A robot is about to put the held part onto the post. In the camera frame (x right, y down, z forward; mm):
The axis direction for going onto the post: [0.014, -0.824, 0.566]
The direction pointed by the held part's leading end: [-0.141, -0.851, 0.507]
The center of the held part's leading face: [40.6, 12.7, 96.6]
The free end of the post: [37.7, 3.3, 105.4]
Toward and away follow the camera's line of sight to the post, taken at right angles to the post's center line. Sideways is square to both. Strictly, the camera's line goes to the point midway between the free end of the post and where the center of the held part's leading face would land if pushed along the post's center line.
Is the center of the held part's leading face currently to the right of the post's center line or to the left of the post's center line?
Right

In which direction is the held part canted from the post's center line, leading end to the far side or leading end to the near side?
Near side

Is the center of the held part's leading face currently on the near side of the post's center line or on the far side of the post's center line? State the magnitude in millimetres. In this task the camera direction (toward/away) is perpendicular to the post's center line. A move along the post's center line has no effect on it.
1 mm to the near side

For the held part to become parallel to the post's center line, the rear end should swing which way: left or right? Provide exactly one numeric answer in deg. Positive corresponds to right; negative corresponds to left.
-7
